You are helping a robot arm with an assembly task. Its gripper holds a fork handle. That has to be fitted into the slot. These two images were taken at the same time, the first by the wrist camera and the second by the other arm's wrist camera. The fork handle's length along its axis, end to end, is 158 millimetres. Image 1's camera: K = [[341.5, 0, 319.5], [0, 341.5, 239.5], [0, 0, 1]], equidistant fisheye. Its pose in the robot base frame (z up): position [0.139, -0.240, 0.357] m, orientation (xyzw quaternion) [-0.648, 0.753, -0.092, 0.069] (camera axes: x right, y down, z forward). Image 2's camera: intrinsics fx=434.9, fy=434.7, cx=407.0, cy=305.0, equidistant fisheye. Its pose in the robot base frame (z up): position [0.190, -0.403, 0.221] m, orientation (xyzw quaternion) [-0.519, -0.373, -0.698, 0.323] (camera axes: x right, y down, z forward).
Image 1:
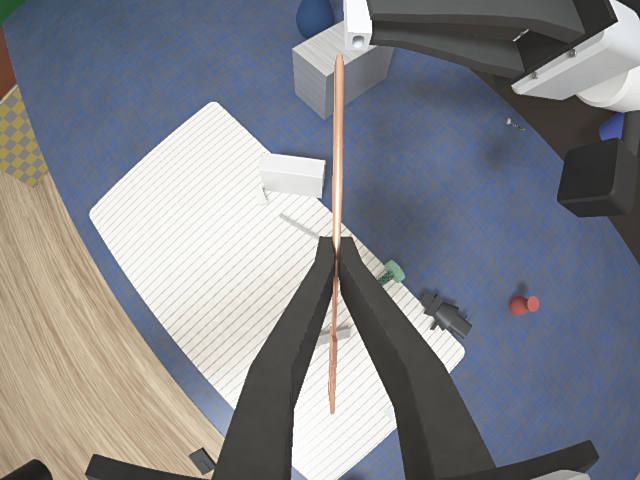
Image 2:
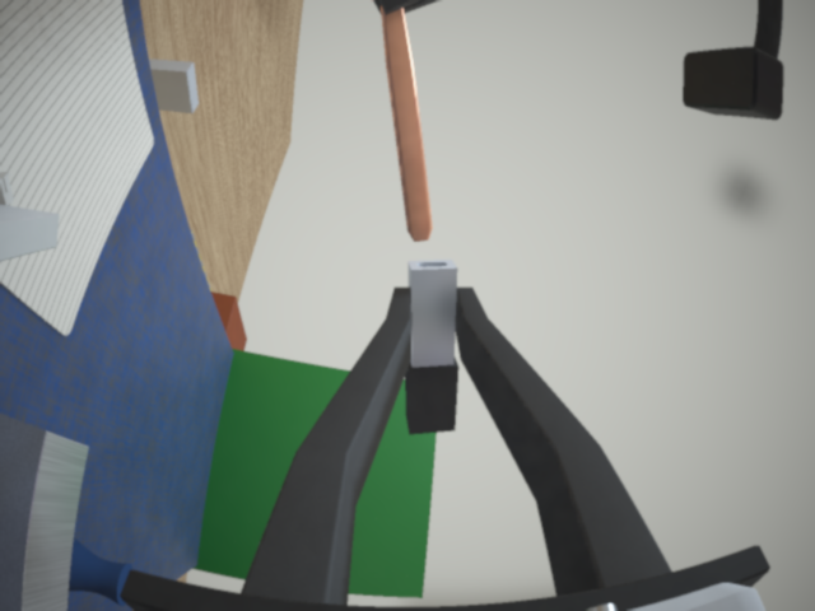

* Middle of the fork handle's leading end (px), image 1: (339, 55)
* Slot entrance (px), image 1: (358, 41)
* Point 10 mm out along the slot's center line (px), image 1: (358, 61)
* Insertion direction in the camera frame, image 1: [0.00, -1.00, -0.03]
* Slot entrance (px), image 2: (432, 264)
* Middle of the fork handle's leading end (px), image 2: (421, 240)
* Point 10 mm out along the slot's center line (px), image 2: (432, 235)
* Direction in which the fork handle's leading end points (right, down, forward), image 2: [0.12, 0.92, 0.38]
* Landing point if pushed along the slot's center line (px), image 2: (421, 257)
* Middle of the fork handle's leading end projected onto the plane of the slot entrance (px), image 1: (338, 43)
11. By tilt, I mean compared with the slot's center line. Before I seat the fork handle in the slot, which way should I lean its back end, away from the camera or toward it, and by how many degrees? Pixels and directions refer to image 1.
Toward the camera, by 6 degrees.
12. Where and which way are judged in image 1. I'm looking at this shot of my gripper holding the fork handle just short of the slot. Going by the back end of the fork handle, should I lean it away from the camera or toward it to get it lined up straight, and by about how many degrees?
Toward the camera, 6°
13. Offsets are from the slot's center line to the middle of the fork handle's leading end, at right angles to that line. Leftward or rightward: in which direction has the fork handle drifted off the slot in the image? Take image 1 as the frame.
Leftward
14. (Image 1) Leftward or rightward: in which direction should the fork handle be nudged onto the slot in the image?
Rightward
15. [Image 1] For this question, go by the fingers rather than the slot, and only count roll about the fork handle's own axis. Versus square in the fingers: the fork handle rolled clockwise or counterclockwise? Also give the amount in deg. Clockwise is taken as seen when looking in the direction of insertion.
2 deg clockwise
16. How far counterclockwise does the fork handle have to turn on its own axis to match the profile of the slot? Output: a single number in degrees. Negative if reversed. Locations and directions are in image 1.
2
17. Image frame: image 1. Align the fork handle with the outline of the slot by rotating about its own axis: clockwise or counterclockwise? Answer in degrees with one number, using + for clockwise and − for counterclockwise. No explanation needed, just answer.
-2
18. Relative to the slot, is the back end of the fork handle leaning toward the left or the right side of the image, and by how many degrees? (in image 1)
Toward the left side, 2 degrees
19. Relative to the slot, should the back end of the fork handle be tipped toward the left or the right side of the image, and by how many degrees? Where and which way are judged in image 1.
Toward the right side, 2 degrees
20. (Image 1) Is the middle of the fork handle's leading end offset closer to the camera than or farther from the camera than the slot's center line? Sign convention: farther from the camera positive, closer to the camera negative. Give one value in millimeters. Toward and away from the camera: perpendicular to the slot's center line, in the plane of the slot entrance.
1.7
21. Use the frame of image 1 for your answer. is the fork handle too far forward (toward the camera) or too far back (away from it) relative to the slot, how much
too far back, 1.7 mm
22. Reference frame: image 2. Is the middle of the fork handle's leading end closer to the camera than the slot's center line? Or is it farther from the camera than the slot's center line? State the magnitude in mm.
7.5 mm farther
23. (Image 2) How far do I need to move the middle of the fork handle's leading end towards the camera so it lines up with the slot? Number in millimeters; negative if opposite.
7.5
